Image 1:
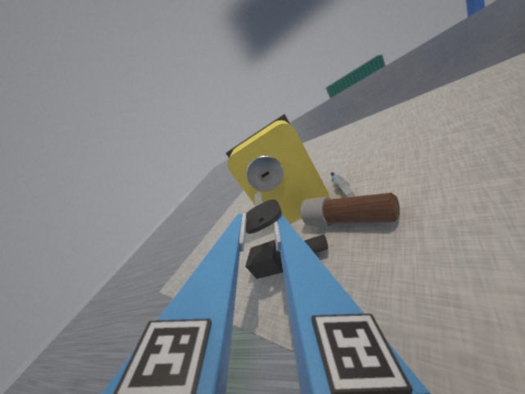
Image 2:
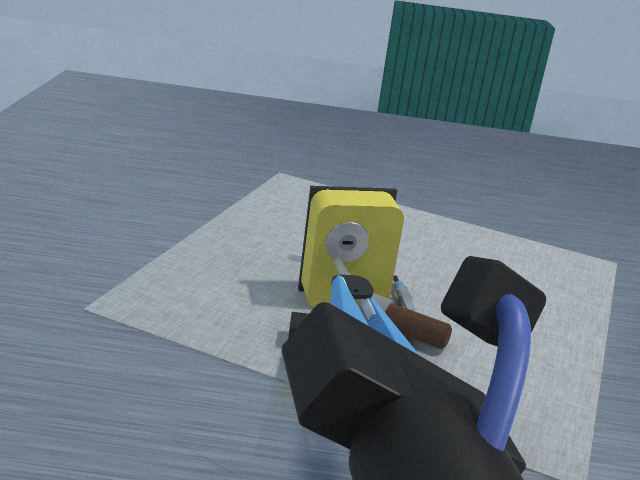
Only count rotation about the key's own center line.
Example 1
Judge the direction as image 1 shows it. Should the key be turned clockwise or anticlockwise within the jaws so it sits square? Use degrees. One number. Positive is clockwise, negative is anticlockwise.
28
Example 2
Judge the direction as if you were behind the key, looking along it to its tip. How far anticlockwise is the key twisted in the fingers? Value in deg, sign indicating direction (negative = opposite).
28
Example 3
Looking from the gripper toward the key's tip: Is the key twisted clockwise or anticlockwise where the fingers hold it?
Anticlockwise
